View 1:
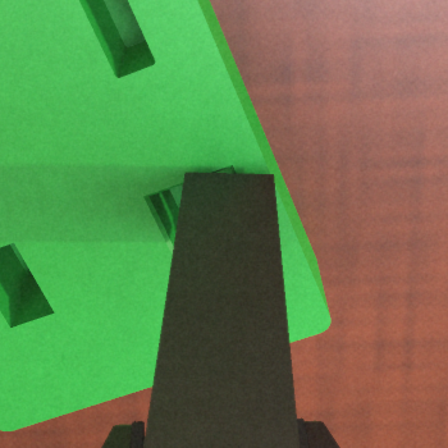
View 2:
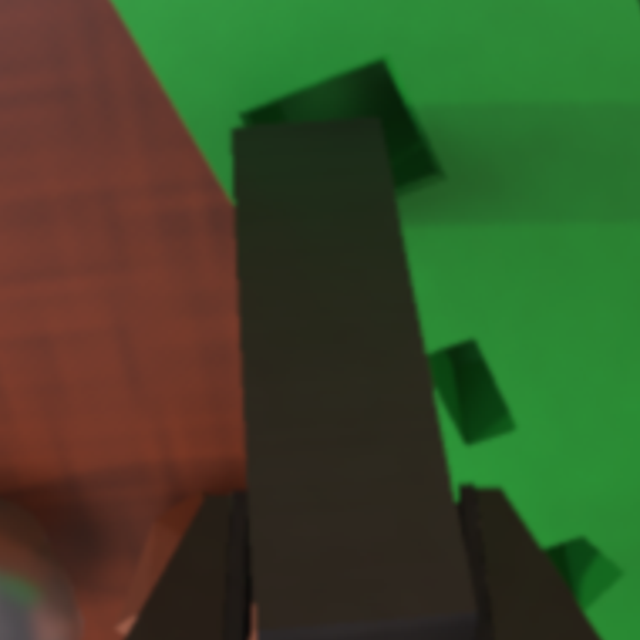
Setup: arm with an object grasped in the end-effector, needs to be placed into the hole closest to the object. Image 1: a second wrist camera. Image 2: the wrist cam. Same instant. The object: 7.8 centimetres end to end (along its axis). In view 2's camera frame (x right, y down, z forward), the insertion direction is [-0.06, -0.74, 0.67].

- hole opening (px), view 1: (205, 219)
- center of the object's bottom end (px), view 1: (228, 212)
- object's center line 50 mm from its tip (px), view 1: (223, 389)
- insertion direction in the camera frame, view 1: [0.00, -0.35, 0.94]
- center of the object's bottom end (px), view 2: (307, 182)
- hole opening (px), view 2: (344, 146)
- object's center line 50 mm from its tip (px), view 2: (340, 460)
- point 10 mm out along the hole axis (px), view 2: (347, 188)
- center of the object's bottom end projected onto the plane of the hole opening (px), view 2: (307, 171)
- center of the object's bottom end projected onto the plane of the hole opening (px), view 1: (228, 205)
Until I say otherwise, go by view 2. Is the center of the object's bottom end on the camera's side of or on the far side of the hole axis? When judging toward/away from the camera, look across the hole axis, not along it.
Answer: far side
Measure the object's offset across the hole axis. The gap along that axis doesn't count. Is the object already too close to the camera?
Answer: No
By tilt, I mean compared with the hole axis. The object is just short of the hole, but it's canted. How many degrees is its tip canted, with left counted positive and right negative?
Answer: +3°
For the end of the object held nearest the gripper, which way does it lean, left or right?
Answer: right
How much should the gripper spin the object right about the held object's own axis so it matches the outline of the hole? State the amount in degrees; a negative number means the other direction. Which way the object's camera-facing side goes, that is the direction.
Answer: -22
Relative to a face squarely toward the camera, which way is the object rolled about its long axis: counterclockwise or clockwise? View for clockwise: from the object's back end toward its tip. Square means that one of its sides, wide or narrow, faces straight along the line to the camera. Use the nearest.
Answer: clockwise
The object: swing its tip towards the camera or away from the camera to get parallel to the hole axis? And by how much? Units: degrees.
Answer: away, 1°
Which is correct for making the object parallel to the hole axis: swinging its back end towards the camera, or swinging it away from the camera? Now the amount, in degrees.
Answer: towards, 1°
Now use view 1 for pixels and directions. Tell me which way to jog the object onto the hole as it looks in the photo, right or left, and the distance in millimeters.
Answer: Left, 5.0 millimeters
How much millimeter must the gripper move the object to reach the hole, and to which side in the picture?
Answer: 5.0 mm to the left
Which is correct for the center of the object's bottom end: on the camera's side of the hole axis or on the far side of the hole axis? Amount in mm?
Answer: camera's side, 3.4 mm
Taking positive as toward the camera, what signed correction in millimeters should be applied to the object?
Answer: -3.4 mm
